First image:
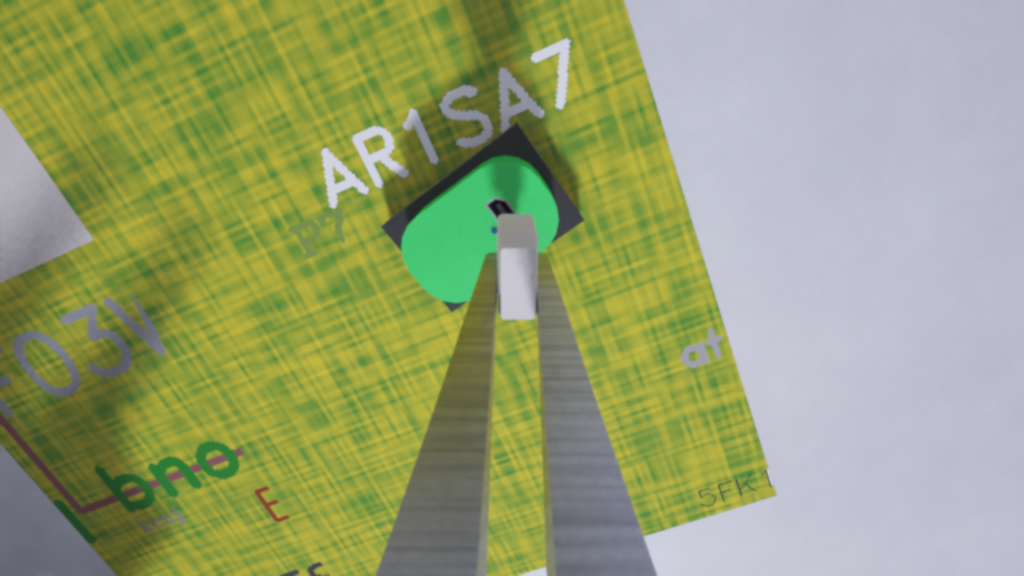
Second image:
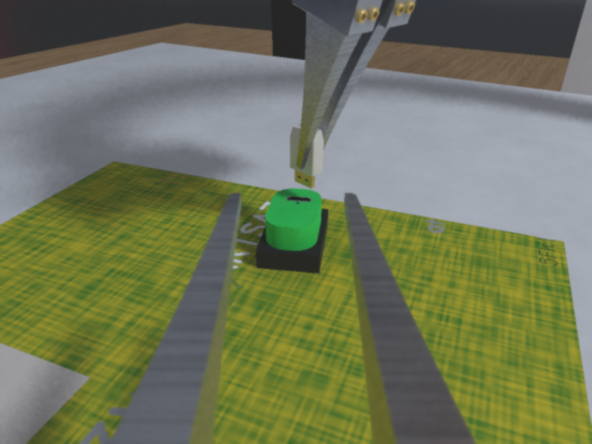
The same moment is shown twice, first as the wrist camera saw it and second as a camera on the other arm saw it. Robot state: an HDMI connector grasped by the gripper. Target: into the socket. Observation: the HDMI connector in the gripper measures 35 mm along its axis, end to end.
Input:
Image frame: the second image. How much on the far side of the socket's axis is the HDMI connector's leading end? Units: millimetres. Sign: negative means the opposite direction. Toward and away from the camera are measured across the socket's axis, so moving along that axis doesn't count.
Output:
-1

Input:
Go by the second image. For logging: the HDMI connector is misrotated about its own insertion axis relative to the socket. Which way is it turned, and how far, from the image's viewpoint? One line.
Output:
clockwise 36 degrees

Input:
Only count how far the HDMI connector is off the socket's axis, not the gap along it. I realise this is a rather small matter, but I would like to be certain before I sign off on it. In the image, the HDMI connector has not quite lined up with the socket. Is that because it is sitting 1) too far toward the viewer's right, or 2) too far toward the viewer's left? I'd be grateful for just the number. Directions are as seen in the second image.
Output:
1

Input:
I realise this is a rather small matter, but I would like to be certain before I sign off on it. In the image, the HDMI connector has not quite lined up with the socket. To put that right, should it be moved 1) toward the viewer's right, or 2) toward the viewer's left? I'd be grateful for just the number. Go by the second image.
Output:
2
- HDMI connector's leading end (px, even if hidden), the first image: [515, 241]
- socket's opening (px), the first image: [508, 219]
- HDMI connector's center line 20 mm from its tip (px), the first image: [516, 263]
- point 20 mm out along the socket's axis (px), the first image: [507, 236]
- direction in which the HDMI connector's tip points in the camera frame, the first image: [-0.01, -0.35, 0.94]
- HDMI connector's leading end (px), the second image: [305, 184]
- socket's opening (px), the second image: [299, 199]
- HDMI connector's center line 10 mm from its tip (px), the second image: [305, 168]
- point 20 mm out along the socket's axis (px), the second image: [298, 169]
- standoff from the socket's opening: 11 mm
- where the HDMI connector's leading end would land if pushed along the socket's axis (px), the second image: [305, 199]
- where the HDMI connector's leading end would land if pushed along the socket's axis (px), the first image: [515, 231]
